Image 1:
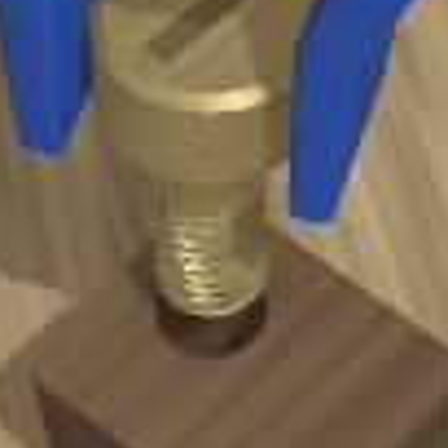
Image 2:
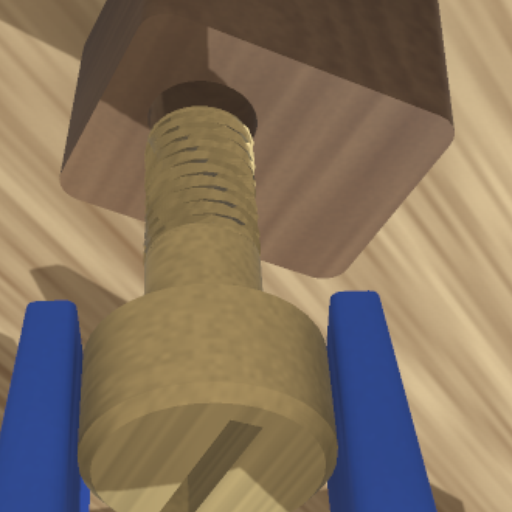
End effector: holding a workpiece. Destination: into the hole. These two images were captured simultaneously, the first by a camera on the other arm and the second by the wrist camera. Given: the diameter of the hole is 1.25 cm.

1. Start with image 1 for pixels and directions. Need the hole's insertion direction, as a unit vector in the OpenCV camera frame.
[0.04, 0.55, 0.83]
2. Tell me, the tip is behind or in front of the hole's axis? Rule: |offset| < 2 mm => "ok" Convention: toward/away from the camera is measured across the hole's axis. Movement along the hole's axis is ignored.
ok
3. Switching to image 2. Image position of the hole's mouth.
[202, 122]
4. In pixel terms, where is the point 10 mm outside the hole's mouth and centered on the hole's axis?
[197, 185]
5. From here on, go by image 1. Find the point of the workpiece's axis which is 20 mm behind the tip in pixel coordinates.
[209, 157]
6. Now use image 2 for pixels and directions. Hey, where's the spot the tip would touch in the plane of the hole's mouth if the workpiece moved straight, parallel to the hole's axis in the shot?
[201, 113]
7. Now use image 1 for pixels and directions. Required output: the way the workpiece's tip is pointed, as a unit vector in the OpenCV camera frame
[-0.03, 0.55, 0.83]
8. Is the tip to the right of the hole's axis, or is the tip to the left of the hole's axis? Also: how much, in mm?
right, 0.5 mm
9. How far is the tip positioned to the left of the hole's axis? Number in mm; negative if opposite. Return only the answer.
-0.5
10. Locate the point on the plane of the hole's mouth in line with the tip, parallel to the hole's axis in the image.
[214, 301]
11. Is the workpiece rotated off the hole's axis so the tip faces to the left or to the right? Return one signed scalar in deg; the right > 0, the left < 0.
-4
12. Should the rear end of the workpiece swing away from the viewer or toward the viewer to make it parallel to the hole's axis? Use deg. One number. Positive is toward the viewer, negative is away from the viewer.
-1
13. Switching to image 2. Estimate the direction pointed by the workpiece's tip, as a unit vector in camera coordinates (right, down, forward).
[-0.05, -0.70, 0.72]
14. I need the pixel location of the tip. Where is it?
[199, 143]
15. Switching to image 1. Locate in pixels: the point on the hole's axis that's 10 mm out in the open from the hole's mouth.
[203, 255]
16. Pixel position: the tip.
[210, 274]
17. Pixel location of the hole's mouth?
[211, 311]
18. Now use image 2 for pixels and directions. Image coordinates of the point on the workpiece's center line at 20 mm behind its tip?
[203, 281]
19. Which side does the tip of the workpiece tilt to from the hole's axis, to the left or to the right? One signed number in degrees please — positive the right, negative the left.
-4
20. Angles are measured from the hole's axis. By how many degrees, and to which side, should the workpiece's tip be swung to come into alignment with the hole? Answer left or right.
4 degrees, right
